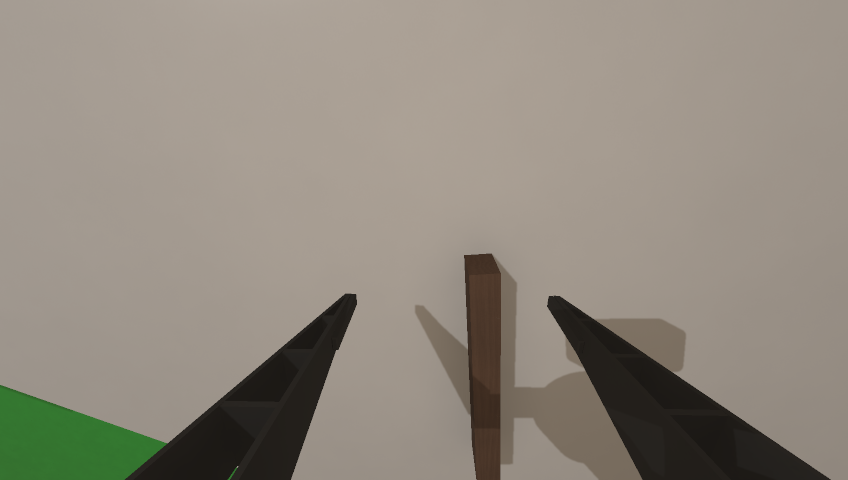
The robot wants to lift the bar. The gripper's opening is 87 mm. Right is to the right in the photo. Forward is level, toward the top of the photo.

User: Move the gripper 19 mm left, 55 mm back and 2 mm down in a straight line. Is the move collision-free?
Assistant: Yes.
